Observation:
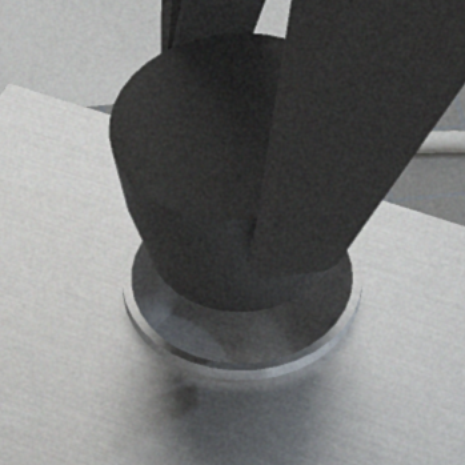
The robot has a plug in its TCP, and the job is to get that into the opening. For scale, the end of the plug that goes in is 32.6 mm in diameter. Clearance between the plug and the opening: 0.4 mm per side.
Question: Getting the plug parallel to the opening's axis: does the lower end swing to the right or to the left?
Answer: left
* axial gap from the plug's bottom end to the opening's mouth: 8 mm
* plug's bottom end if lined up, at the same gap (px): (241, 237)
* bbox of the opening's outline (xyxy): [131, 192, 353, 363]
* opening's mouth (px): (241, 274)
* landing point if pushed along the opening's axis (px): (243, 273)
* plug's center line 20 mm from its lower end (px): (237, 142)
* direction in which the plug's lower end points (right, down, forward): [0.06, 0.58, 0.81]
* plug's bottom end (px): (242, 236)
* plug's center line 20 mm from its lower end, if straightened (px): (242, 140)
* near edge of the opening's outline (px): (242, 363)
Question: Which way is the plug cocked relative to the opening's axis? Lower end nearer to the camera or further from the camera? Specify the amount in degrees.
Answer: further, 1 deg
